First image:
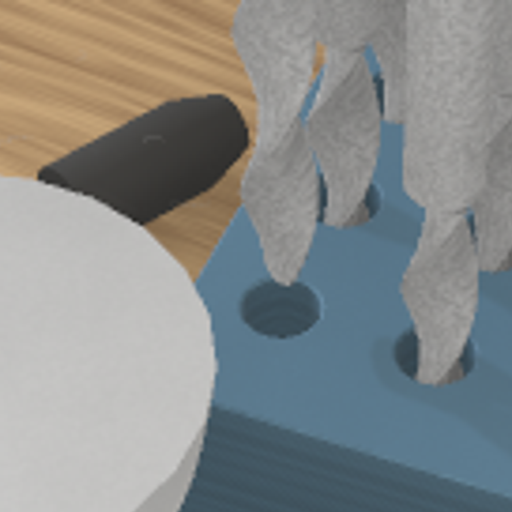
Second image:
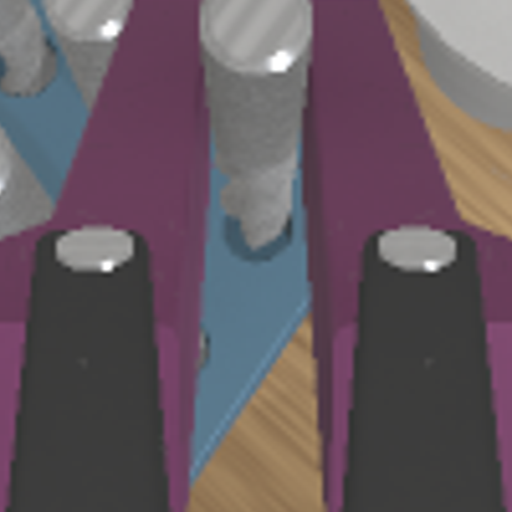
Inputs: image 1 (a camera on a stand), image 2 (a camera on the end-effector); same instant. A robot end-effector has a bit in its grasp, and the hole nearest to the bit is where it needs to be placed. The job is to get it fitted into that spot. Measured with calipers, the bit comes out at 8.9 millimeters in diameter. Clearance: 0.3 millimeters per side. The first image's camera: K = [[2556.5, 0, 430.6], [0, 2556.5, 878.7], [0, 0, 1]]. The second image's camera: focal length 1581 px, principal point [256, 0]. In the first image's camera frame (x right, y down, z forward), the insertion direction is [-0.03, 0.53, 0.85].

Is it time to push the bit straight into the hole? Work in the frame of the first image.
Yes. It's lined up and straight, so push it straight in.
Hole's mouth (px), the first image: [281, 306]
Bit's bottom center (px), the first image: [281, 258]
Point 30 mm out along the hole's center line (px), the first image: [276, 108]
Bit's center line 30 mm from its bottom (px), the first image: [274, 51]
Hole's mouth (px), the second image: [257, 224]
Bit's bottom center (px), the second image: [256, 213]
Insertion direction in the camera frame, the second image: [0.00, 0.31, 0.95]
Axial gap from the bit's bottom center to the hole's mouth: 7.8 mm
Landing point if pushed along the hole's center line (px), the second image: [256, 224]
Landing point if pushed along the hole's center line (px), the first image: [282, 306]
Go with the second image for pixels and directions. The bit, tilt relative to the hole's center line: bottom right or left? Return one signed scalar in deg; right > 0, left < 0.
0
